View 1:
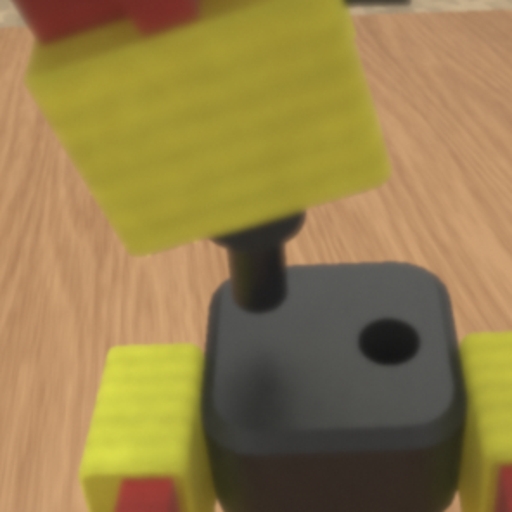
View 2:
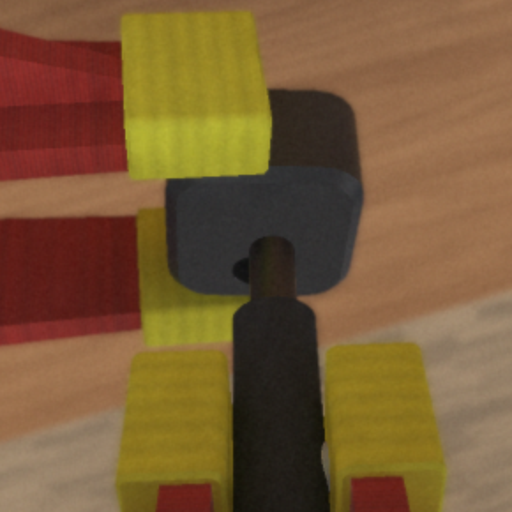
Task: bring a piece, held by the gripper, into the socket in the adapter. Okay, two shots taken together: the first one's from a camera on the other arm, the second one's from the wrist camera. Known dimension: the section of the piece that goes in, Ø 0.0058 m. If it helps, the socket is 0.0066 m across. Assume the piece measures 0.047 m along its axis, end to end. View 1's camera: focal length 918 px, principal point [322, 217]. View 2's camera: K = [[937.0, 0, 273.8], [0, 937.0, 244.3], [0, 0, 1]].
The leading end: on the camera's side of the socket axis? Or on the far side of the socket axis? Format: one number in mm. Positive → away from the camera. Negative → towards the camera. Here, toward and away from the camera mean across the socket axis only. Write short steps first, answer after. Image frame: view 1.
View 1: leading end at [260, 294], socket at [388, 341]
View 2: leading end at [271, 249], socket at [255, 271]
Let g be the gap along the axis, d the offset away from view 1's camera, and s the offset to the right in view 1
s ≈ -13.3 mm
In view 1 it looks 4.3 mm out along the axis: 0.65 g + 0.75 d + 0.08 s = 4.3
In view 2 it looks 2.1 mm across the axis (right is positive): 1.0 d - 0.05 s = 2.1
Solving: g = 6.6 mm, d = 1.4 mm
So: 1.4
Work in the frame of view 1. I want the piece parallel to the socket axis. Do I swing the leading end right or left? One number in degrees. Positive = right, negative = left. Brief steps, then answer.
Leading end at [260, 294]
10 mm back along its center line: [253, 221]
If it were straight, that would be at [252, 222]
The difference has a component of 1.4 px right
At about 10.39 px/mm, that's 1.4 / 10.39 = 0.1 mm
Its rear end leans asin(0.1 / 10) = 1° that way, so its leading end points left
So: 1
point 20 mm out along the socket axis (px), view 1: [392, 198]
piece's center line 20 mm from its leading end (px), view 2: [276, 389]
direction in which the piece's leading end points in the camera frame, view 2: [-0.03, -0.79, 0.61]
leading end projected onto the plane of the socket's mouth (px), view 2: [270, 209]
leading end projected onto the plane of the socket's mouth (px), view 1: [264, 336]
